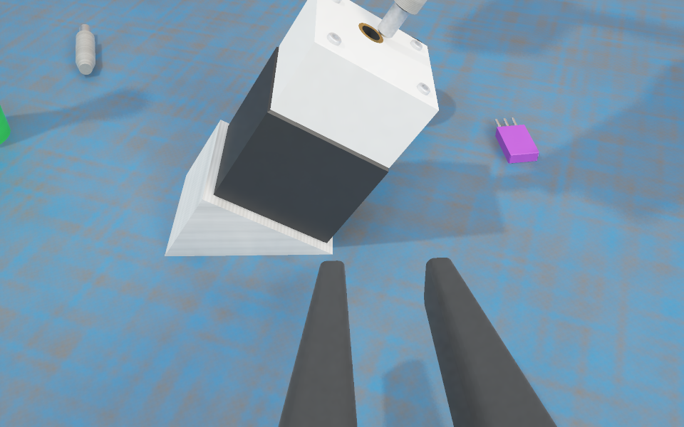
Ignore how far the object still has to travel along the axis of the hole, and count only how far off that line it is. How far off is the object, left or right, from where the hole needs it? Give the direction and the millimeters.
3 mm right
